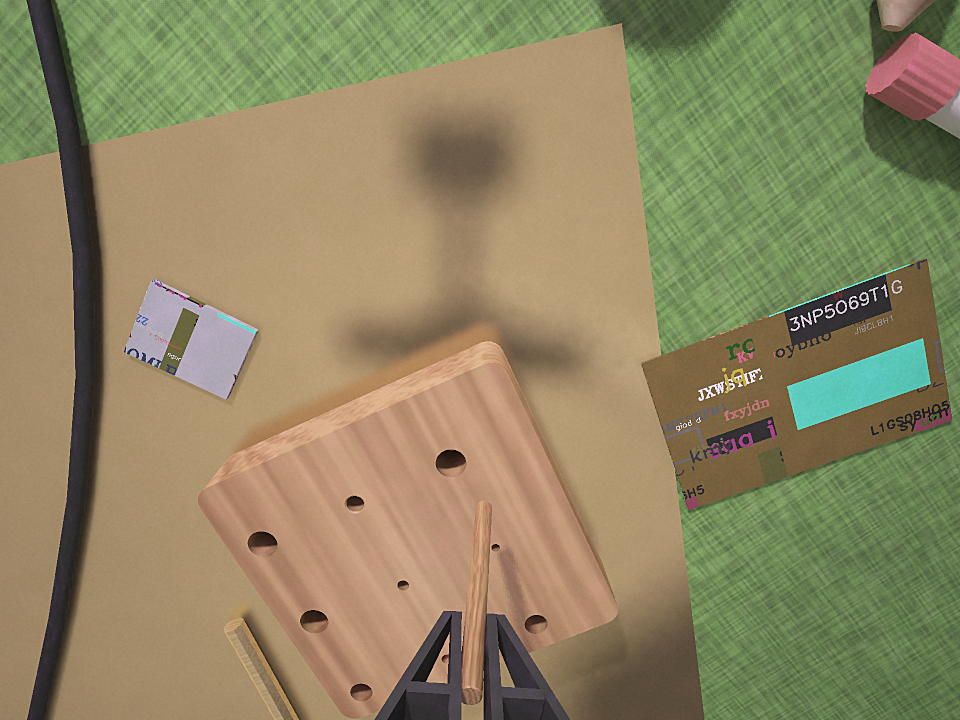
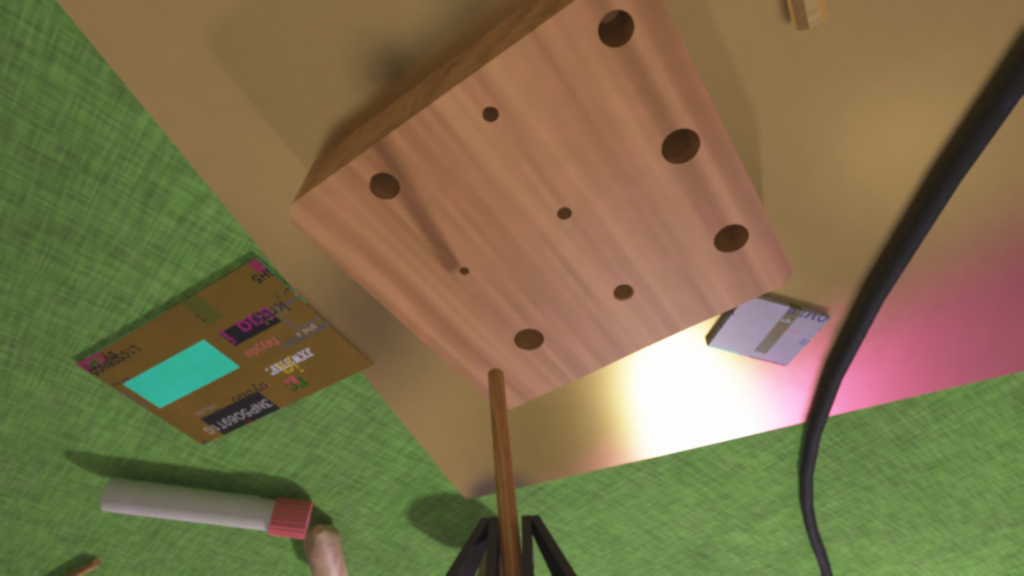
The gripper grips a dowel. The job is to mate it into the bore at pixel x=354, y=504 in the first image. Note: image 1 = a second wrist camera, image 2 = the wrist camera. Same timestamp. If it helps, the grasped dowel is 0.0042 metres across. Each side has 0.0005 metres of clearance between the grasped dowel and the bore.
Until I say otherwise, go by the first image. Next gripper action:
Swing the dowel's tail end 4° right, pivoting on its tip. Shift the dowel 35 mm left and 13 mm farther from the camera. Then push it straight in.
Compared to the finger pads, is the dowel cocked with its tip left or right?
Right
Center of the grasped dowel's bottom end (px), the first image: (484, 507)
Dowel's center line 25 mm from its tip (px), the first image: (479, 565)
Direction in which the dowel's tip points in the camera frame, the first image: [0.05, -0.31, 0.95]
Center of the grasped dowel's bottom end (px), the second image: (495, 373)
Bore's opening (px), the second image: (623, 292)
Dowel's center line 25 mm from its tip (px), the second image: (502, 453)
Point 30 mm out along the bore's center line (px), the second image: (644, 376)
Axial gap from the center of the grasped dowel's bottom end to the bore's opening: 16 mm
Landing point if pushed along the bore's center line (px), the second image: (495, 331)
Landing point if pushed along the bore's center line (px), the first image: (482, 478)
